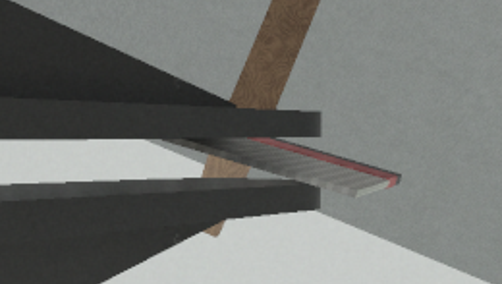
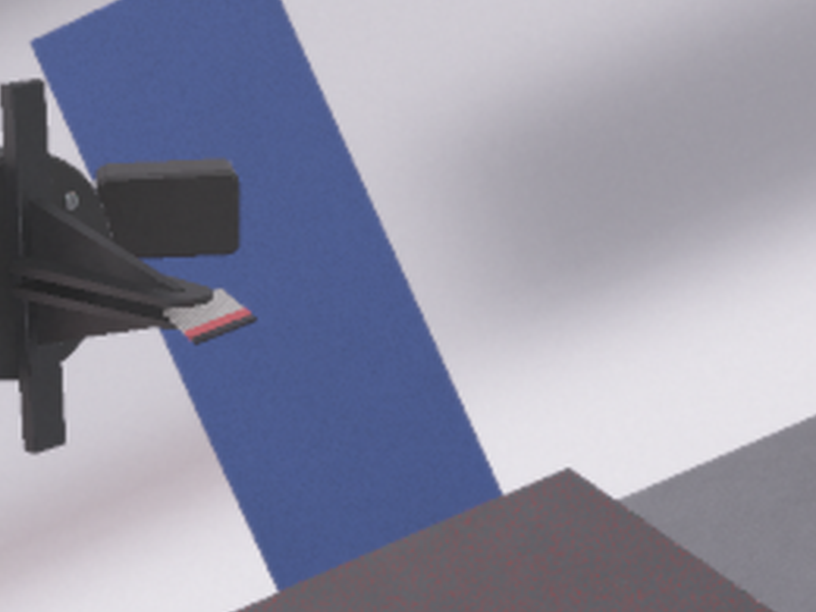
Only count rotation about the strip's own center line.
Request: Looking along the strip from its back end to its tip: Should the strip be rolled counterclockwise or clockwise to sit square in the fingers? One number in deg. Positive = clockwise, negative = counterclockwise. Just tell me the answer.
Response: -16
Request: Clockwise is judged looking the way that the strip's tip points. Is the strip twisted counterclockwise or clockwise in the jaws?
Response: clockwise
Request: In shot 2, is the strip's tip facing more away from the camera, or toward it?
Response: toward
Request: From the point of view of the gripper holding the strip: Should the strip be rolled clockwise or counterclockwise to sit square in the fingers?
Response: counterclockwise
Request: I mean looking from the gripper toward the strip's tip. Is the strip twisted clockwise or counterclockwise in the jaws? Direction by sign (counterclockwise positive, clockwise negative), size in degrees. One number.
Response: -16
